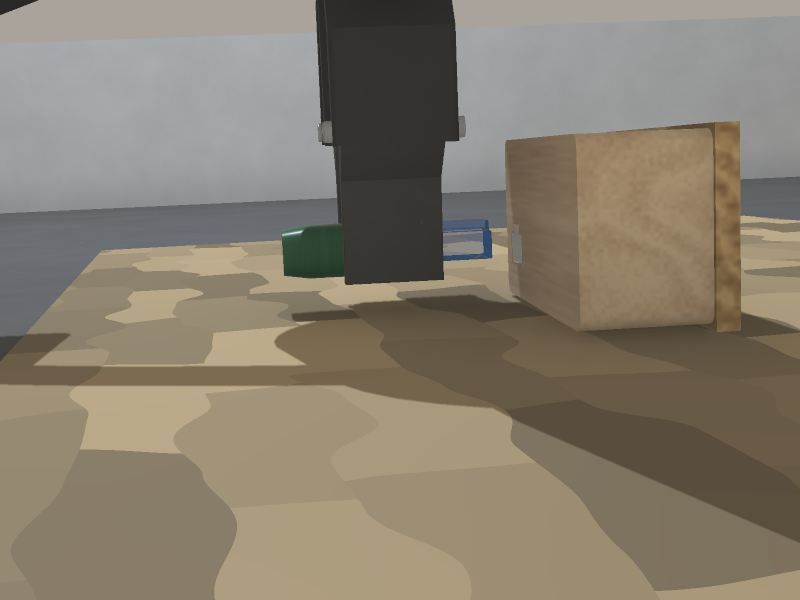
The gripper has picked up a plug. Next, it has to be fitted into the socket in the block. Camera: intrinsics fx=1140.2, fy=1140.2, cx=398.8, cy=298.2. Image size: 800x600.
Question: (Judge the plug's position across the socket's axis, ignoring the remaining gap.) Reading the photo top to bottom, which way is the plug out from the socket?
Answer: Toward the top
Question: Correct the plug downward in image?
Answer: Yes
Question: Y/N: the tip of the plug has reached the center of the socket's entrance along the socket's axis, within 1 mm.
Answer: no
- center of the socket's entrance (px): (517, 248)
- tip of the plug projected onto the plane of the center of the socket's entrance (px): (516, 240)
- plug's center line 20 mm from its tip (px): (404, 246)
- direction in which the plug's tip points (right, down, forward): [0.99, -0.06, 0.11]
